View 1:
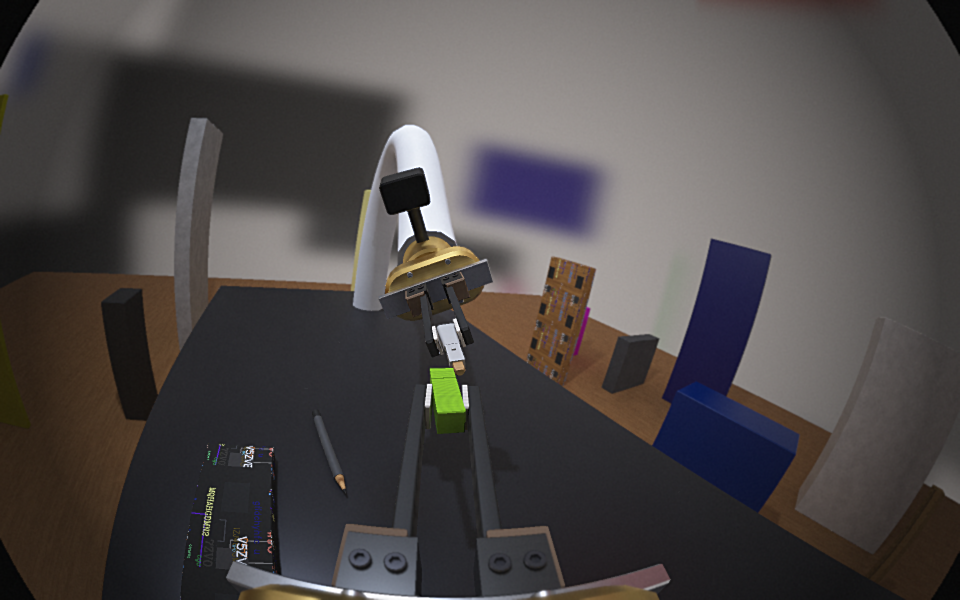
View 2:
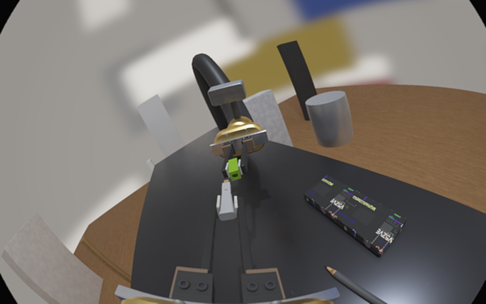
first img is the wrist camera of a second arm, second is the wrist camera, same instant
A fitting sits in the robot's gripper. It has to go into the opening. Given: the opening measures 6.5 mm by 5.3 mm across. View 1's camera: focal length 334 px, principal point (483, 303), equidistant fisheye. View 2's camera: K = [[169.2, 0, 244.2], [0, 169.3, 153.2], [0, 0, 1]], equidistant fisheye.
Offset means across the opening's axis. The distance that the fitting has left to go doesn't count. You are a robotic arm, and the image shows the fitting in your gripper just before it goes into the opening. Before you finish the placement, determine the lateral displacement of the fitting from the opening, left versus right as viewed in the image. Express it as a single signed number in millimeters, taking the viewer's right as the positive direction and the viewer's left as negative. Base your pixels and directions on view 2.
-9.5 mm
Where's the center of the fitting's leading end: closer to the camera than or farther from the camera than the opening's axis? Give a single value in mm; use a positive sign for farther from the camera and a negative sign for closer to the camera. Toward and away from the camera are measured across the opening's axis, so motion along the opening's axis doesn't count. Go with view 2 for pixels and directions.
2.8
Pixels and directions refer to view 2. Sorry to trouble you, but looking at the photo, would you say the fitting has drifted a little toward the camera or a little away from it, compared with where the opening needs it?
away
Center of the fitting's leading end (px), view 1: (460, 371)
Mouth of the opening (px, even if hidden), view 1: (441, 378)
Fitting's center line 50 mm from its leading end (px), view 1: (447, 333)
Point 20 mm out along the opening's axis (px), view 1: (437, 359)
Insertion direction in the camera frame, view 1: [0.22, 0.30, -0.93]
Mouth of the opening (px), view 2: (235, 175)
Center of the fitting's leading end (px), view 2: (226, 180)
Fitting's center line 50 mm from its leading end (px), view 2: (226, 211)
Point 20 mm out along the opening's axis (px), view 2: (236, 185)
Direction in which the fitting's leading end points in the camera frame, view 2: [-0.10, -0.35, 0.93]
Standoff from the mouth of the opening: 5.8 mm
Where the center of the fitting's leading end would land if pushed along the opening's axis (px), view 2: (226, 178)
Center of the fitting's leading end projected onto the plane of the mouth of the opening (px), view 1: (462, 377)
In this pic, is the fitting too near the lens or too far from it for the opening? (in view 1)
Too far
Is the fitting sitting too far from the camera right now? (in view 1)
Yes
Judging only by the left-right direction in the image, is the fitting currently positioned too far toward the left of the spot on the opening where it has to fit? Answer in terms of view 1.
No
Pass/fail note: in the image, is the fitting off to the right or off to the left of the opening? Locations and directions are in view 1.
Off to the right
